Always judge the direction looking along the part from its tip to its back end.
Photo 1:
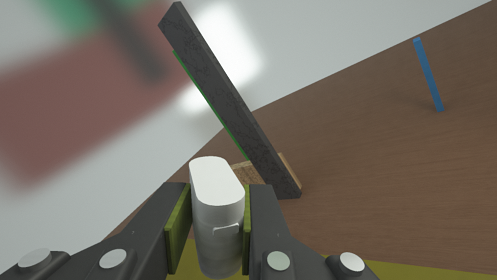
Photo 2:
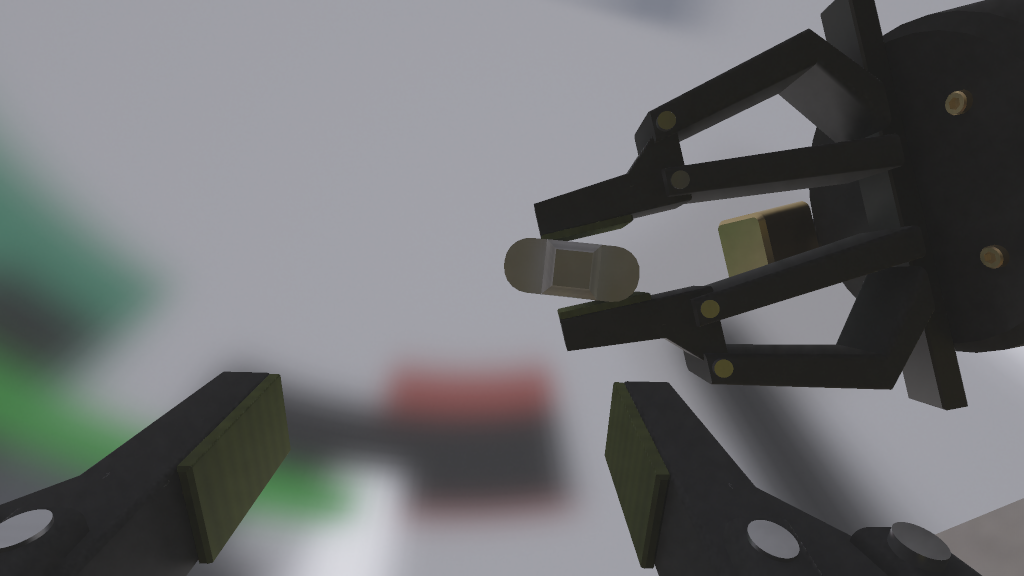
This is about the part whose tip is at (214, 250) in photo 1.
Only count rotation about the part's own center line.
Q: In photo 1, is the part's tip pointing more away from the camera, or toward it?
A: away
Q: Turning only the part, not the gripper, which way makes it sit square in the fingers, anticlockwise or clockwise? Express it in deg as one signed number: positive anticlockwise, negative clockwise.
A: +19.0
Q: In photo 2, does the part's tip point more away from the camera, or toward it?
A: toward
